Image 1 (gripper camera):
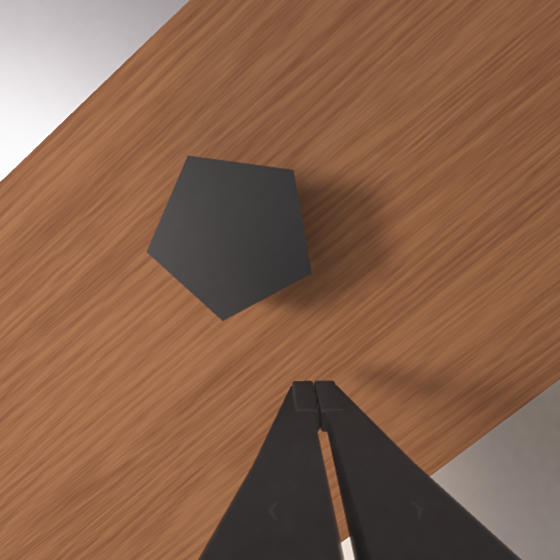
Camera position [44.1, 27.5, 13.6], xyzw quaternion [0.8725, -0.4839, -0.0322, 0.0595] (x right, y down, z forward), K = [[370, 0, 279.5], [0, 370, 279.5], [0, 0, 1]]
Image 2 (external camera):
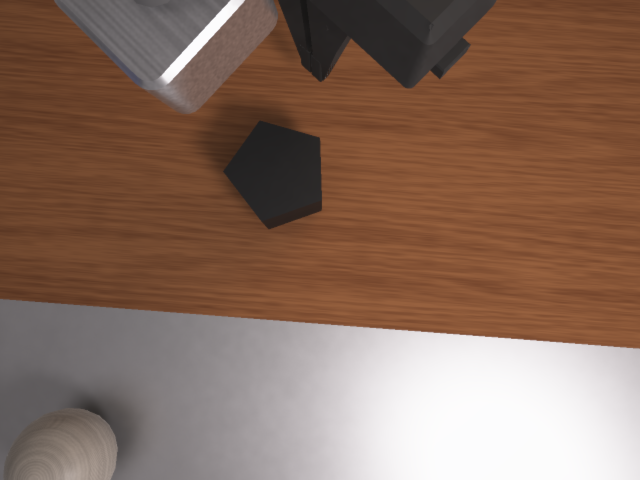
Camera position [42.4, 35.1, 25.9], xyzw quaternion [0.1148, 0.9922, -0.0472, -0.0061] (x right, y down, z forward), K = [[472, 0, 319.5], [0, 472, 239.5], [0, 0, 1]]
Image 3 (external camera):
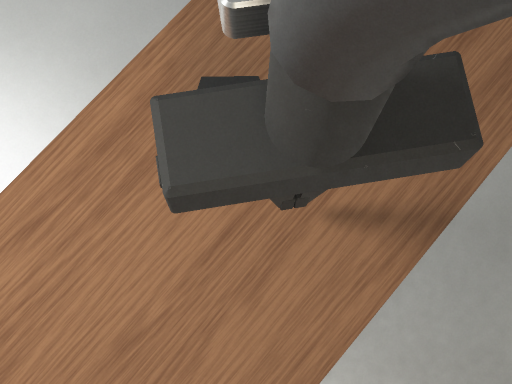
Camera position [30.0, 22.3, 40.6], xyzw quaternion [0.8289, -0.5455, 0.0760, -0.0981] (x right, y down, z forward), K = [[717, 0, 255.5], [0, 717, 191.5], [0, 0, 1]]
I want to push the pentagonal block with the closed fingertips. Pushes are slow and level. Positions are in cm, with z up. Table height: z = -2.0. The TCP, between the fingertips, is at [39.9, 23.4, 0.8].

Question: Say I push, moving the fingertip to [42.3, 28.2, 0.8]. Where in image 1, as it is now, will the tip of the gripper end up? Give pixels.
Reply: [235, 262]

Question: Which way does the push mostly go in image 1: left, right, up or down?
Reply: up

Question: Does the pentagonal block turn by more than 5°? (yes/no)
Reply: yes
